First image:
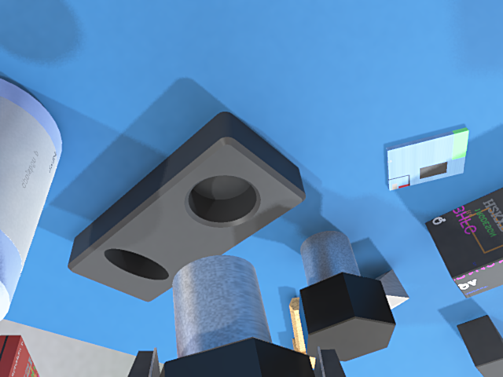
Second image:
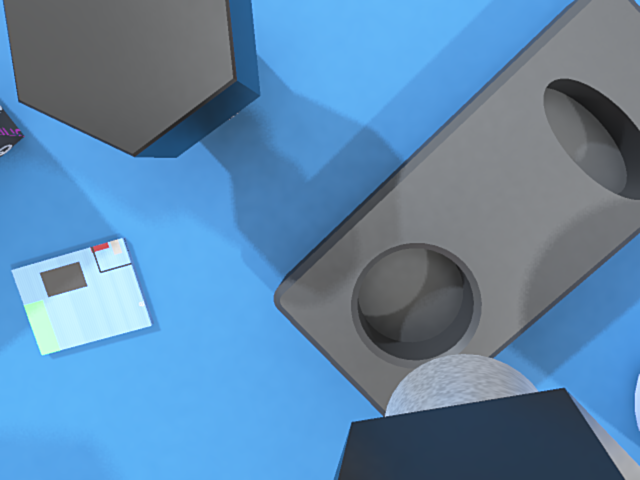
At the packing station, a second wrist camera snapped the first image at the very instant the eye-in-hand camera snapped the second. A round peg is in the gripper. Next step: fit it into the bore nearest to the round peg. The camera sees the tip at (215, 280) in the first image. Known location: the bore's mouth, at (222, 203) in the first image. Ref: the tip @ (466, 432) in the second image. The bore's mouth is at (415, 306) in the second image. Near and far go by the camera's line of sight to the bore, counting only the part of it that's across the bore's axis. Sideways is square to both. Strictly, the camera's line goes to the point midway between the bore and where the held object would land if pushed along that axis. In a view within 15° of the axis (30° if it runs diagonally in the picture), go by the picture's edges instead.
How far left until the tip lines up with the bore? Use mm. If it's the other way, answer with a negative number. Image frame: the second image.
0.3
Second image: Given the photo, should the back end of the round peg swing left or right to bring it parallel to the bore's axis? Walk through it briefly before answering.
Tip at (466, 432)
10 mm back along its center line: (473, 468)
If it were straight, that would be at (480, 468)
The difference has a component of 6.6 px left
At about 7.41 px/mm, that's 6.6 / 7.41 = 0.9 mm
Its back end leans asin(0.9 / 10) = 5° that way, so its tip points right
So: Right
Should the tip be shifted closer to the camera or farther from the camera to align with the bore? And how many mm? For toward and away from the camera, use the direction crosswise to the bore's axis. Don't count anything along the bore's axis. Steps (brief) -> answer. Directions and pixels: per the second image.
The second image: tip at (466, 432), bore at (415, 306)
The first image: tip at (215, 280), bore at (222, 203)
Let g be the gap along the axis, d the offset away from the second image's camera, and s the offset to the right in the second image
s ≈ 0.3 mm
In the second image it looks 20.6 mm out along the axis: 0.28 g + 0.96 d = 20.6
In the first image it looks 23.1 mm out along the axis: 0.73 g - 0.64 d + 0.24 s = 23.1
Solving: g = 40.1 mm, d = 9.8 mm
So: 9.8 mm closer
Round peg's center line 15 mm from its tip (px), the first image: (221, 326)
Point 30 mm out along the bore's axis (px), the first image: (226, 268)
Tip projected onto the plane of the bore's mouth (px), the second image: (432, 346)
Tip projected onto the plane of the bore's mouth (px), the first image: (211, 186)
